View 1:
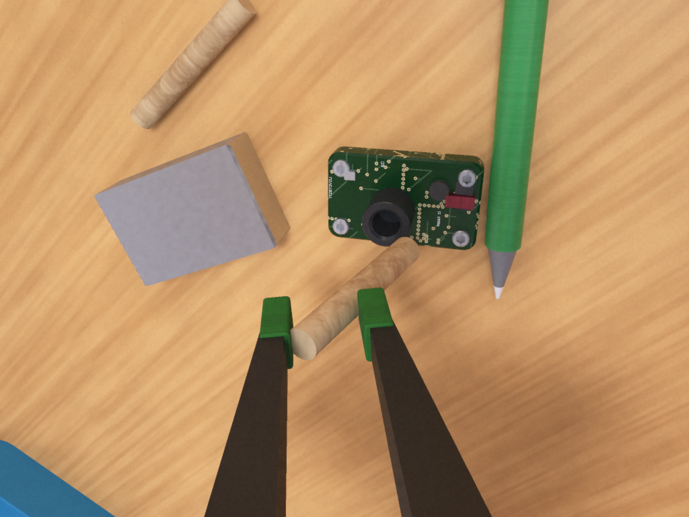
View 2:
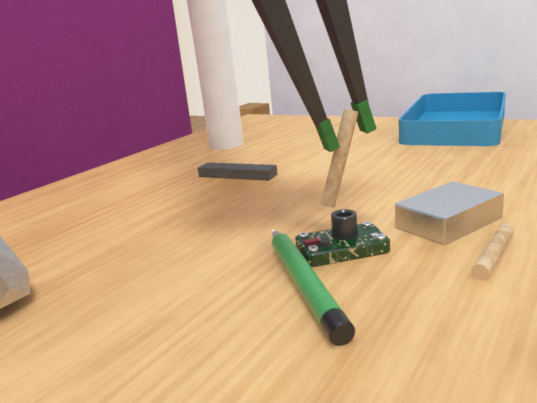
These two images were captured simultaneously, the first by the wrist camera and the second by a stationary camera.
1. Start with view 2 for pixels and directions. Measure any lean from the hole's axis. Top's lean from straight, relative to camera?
7° away from the camera.
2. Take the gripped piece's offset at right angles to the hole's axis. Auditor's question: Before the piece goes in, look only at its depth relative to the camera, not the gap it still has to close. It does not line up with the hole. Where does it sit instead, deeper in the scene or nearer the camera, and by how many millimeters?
Deeper in the scene, 3.3 mm
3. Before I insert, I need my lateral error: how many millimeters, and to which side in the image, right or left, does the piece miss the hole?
10.0 mm, left
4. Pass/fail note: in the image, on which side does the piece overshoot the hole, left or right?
Left
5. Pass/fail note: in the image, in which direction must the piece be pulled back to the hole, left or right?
Right
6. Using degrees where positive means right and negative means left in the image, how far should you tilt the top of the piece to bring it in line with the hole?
-17°
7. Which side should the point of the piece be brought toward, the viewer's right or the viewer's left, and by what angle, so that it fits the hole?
The viewer's right, 17°
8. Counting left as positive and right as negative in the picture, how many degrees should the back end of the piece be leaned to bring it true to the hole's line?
17°
